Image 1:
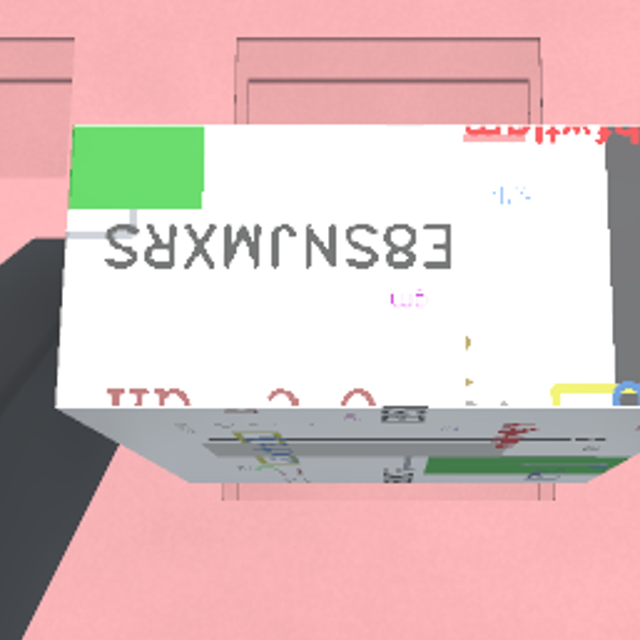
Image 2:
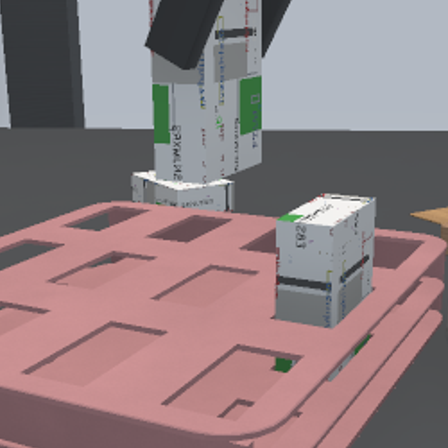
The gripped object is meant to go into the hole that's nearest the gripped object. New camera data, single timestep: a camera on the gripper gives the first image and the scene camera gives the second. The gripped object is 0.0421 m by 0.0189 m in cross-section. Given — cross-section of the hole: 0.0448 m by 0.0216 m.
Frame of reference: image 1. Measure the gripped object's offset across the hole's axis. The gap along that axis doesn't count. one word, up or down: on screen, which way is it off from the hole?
down
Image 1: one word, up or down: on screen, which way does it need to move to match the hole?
up
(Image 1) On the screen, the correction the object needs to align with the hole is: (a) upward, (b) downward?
(a) upward
